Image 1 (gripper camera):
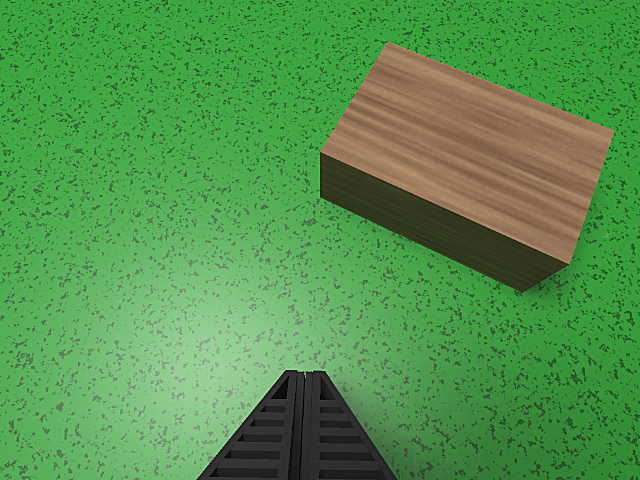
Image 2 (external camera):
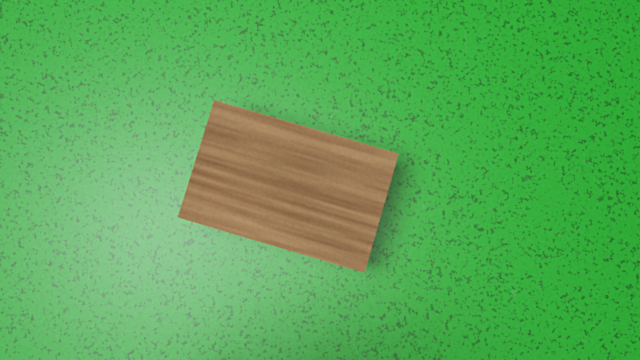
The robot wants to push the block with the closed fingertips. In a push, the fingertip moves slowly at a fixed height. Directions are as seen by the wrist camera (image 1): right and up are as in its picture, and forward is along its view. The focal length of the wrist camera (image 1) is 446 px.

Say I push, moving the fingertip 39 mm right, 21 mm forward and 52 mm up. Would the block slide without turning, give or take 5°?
Yes.
